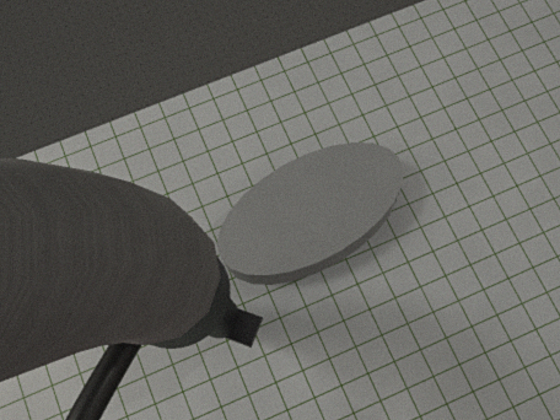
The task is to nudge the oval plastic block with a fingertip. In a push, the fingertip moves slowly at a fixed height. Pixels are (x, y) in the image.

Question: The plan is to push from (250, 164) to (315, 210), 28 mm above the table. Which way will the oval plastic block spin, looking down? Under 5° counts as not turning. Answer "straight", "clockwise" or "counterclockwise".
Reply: straight

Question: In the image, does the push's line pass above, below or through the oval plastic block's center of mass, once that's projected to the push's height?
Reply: Through it

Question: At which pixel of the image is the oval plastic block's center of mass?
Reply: (312, 213)

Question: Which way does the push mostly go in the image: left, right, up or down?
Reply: right
